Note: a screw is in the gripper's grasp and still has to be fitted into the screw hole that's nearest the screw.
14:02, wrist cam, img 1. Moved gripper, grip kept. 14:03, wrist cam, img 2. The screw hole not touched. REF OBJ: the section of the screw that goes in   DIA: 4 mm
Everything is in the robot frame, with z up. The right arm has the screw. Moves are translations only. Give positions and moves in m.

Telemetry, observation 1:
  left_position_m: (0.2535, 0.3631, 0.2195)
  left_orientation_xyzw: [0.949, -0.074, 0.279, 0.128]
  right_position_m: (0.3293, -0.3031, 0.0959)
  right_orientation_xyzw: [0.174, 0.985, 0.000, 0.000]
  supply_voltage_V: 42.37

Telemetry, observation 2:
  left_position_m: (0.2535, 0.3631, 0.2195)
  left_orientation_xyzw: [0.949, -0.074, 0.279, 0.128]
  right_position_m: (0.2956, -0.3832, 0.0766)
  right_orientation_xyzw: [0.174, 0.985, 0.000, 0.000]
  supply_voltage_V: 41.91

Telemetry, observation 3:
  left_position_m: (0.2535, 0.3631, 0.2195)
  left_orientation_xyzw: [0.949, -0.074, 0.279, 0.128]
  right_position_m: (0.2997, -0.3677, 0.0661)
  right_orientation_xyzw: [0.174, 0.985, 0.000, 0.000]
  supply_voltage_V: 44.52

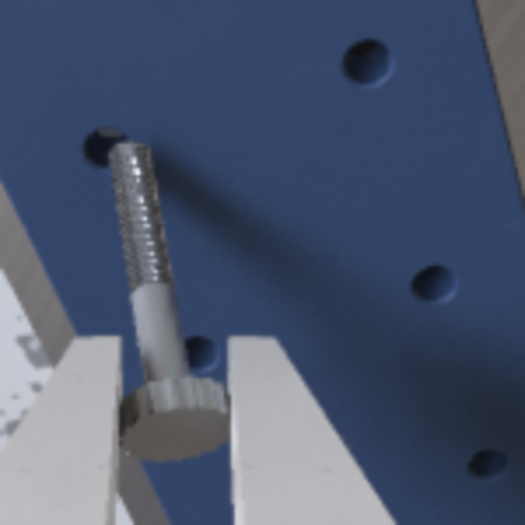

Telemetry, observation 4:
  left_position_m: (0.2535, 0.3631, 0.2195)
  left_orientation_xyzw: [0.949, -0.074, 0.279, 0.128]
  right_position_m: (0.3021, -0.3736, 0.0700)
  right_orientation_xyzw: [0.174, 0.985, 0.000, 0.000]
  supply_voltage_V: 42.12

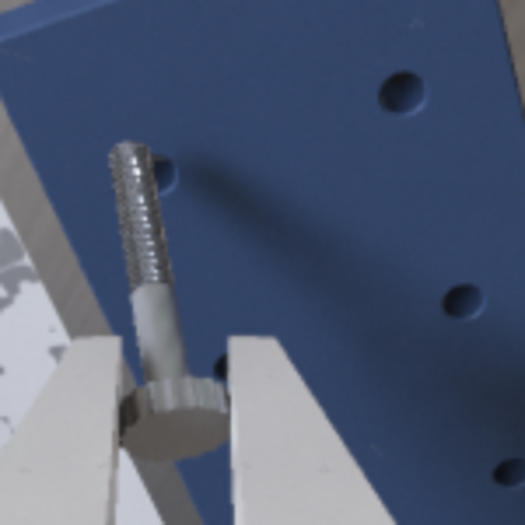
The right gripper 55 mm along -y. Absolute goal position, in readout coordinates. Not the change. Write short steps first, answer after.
Now at (0.3021, -0.3736, 0.0700)
Move by (0.0000, -0.0550, 0.0000)
x: 0.3021 + 0.0000 = 0.3021
y: -0.3736 - 0.0550 = -0.4286
z: 0.0700 + 0.0000 = 0.0700
Final answer: (0.3021, -0.4286, 0.0700)
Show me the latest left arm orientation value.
[0.949, -0.074, 0.279, 0.128]
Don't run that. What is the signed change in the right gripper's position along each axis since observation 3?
(0.0024, -0.0059, 0.0039)
